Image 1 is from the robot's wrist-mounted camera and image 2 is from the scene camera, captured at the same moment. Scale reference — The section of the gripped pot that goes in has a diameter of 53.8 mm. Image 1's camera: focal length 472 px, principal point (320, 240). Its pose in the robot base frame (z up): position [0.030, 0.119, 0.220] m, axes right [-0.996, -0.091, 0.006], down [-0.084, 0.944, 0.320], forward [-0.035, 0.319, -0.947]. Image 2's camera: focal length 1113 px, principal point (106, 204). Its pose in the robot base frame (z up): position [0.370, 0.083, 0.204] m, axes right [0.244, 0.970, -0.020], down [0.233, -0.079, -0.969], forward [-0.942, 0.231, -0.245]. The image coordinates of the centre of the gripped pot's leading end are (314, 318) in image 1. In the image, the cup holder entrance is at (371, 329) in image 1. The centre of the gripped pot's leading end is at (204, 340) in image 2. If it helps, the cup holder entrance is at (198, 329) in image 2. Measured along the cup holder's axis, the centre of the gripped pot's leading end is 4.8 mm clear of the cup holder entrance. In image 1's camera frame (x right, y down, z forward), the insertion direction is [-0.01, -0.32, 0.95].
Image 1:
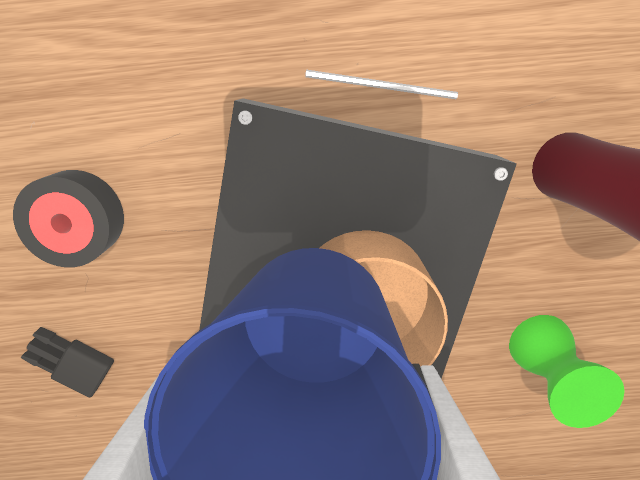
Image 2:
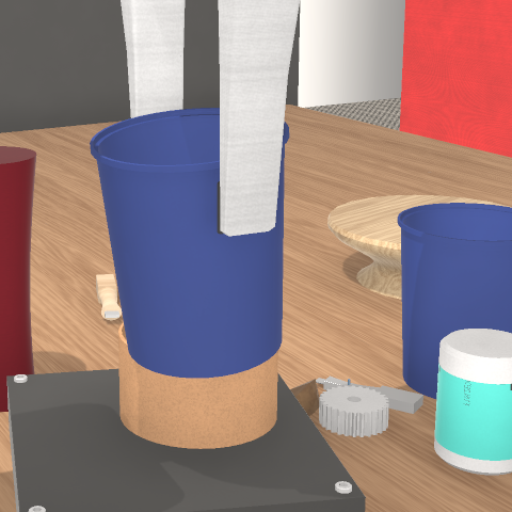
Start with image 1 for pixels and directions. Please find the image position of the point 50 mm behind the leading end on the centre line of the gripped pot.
(301, 388)

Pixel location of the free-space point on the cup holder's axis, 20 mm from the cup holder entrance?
(378, 357)

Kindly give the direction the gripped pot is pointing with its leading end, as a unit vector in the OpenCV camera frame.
[0.06, -0.22, 0.97]

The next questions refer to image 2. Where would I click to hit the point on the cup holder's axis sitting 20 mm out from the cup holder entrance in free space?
(198, 278)

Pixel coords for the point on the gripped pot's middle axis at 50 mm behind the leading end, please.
(194, 206)

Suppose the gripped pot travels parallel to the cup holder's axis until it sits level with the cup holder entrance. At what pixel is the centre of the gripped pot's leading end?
(204, 353)

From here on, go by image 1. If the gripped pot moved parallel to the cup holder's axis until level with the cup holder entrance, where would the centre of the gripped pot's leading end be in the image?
(314, 312)

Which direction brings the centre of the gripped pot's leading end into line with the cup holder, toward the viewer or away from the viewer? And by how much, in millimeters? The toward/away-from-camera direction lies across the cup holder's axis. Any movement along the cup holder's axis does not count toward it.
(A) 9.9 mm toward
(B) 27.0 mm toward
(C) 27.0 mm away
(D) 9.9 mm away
D

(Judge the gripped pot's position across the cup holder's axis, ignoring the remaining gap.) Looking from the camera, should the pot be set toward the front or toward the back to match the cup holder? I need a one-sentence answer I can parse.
It should be set toward the back.

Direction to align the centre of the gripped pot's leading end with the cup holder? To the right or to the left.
right

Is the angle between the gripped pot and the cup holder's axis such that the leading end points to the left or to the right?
right

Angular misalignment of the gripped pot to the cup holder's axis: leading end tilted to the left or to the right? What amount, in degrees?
right, 3°

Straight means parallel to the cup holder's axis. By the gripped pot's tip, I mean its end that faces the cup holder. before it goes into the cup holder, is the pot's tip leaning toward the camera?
no
